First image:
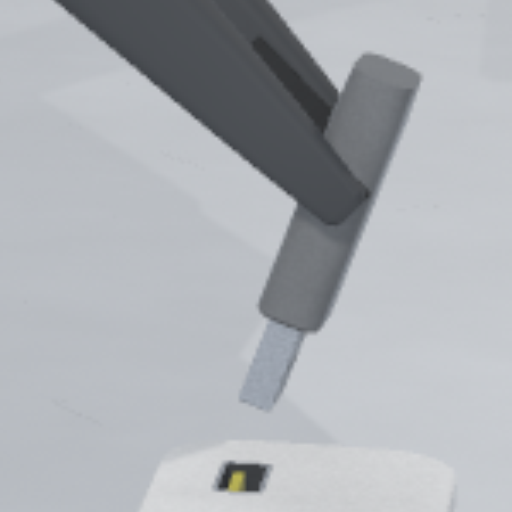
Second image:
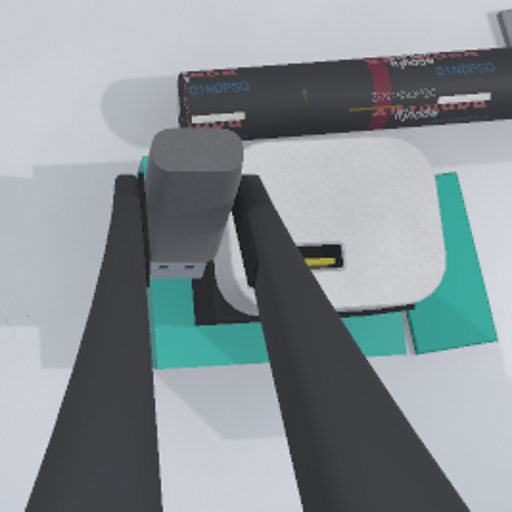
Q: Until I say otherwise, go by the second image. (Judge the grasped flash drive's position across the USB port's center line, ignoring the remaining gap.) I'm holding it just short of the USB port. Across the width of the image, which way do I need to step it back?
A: To the right.
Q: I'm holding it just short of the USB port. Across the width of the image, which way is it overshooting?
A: To the left.
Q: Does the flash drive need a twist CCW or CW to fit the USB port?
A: It needs a 4° twist CCW.
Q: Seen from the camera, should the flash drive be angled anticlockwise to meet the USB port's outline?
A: Yes
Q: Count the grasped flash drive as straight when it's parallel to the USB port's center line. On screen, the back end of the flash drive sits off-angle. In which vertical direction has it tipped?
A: Up
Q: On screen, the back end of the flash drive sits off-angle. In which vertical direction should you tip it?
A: Down
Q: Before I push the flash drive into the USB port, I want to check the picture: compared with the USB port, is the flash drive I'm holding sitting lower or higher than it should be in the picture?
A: lower
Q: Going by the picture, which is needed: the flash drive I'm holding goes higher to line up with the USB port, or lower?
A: higher
